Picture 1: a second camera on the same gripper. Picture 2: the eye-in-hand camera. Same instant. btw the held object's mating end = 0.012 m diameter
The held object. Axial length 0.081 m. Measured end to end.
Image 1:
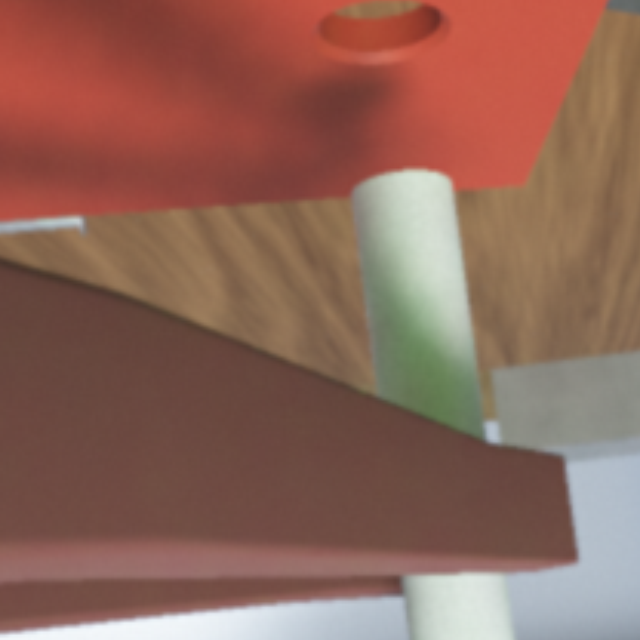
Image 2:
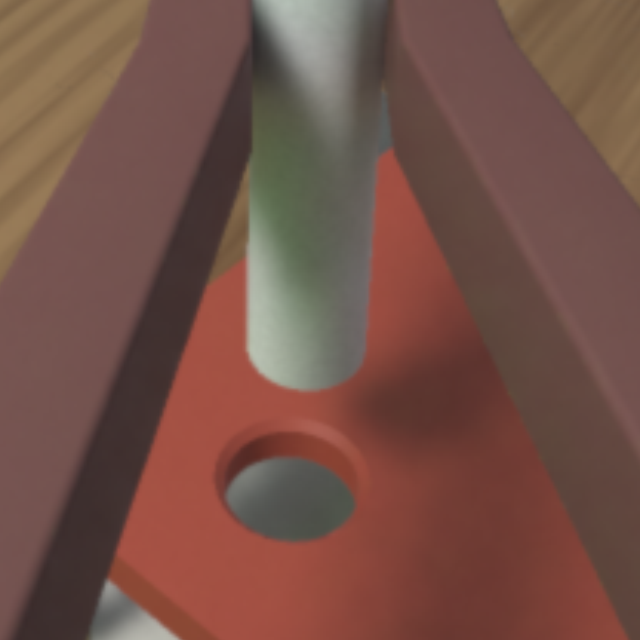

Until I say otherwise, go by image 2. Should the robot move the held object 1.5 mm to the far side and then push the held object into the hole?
No. That move goes the wrong way. Shift the held object 1.5 mm to the near side. Then slide it straight in.
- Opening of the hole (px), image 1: (381, 33)
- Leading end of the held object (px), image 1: (401, 190)
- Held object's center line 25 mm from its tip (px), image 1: (429, 396)
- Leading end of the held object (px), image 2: (306, 345)
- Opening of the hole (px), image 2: (292, 477)
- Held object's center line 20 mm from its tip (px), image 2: (312, 197)
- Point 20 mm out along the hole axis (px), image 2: (301, 346)
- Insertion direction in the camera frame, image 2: [-0.02, 0.84, 0.55]
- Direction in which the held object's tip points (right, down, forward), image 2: [0.00, 0.84, 0.55]
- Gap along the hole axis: 18.7 mm
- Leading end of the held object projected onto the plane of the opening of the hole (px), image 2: (297, 467)
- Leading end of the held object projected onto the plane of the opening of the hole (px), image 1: (384, 38)
